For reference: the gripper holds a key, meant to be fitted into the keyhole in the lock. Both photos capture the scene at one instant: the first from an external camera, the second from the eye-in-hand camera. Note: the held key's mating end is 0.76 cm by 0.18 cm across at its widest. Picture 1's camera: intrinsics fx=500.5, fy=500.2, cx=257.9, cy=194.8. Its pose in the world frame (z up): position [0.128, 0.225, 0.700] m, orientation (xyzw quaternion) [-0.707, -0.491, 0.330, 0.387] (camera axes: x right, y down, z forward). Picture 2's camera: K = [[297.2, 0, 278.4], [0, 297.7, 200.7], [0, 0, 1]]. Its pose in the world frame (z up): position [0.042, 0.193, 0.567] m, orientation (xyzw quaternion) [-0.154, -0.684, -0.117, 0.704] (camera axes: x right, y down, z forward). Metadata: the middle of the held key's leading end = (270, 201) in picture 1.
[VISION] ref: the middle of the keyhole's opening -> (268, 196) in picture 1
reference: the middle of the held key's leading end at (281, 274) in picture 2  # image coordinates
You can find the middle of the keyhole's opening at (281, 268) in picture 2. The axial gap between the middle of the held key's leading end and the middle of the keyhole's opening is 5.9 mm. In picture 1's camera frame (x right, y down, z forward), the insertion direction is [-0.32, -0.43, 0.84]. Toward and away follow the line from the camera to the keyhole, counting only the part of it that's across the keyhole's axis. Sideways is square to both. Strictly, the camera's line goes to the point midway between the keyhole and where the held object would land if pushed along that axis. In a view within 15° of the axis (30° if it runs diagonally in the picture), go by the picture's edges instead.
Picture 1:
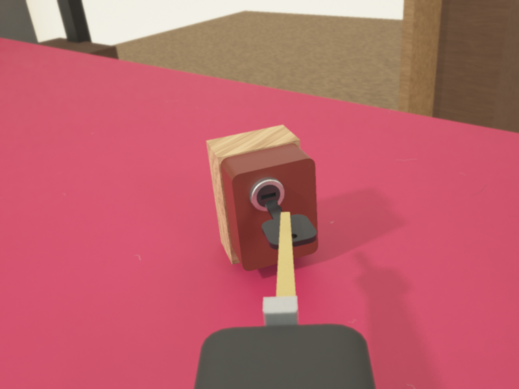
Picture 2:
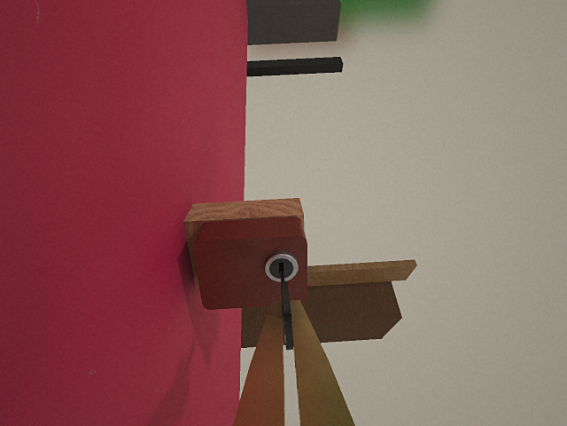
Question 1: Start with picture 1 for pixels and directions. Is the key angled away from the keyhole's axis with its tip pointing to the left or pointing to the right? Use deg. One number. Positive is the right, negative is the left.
+3.3

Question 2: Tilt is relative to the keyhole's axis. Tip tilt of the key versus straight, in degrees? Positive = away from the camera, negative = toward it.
+3.2°

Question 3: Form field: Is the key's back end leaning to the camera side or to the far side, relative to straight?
The back end leans 3.2° to the camera side.
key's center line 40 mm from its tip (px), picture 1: (293, 239)
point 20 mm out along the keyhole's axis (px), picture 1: (281, 213)
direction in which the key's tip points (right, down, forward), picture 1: [-0.24, -0.43, 0.87]
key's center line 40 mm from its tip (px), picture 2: (288, 327)
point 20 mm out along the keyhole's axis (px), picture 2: (283, 292)
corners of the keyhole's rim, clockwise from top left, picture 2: (278, 262), (283, 262), (284, 274), (279, 275)
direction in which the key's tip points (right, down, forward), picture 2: [-0.06, -0.32, 0.95]
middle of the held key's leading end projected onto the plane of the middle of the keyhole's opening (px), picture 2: (281, 267)
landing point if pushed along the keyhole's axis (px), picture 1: (267, 196)

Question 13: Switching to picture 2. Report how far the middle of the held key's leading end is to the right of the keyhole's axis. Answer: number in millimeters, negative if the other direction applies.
0.0
